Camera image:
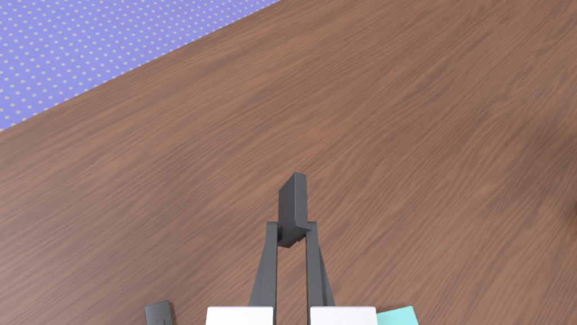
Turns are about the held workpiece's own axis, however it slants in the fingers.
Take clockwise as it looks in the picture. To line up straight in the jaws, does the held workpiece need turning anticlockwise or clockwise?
Anticlockwise
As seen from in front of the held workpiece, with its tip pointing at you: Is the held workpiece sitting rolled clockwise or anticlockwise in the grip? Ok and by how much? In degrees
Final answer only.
Anticlockwise, 26.2°
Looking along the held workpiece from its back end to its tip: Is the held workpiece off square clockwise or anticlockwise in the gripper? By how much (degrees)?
Clockwise, 26.2°
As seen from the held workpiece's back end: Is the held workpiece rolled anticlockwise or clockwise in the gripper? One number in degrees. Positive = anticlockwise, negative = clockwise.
-26.2
